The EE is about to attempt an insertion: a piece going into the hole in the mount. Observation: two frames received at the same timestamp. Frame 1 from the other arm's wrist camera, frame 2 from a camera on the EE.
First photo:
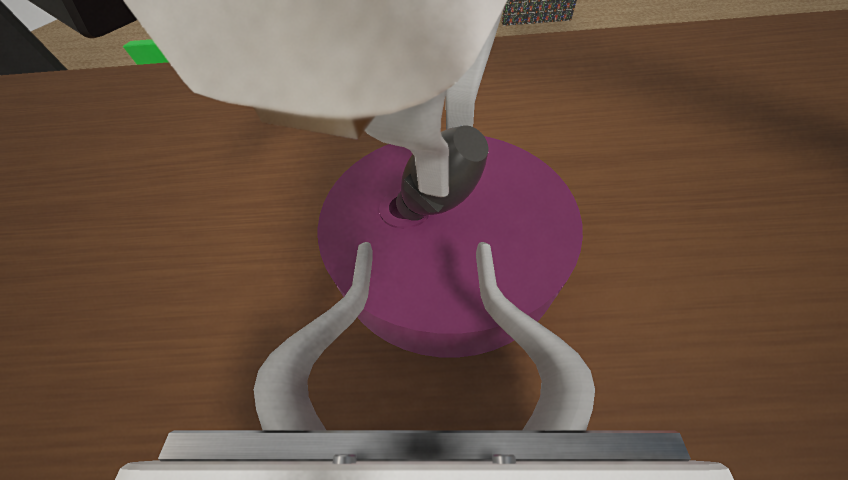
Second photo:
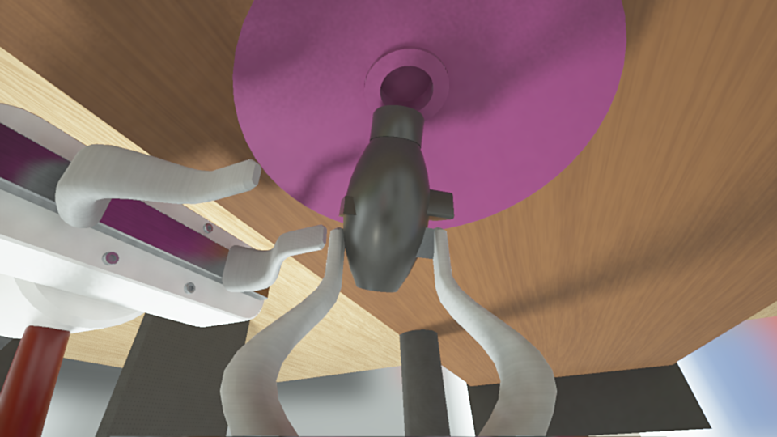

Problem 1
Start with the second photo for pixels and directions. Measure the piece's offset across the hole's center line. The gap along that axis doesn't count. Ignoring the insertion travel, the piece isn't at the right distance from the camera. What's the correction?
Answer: Bring it closer to the camera.

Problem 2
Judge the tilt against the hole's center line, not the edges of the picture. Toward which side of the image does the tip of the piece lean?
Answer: Right

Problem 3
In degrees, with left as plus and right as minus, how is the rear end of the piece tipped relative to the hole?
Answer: +13°

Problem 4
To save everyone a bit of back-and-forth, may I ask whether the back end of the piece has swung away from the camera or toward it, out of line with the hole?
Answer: Away

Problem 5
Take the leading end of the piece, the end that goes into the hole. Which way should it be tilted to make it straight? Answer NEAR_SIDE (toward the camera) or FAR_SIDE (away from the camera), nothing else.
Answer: FAR_SIDE

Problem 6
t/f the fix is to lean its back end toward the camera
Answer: true

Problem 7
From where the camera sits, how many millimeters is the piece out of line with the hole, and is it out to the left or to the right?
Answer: 4 mm, to the left
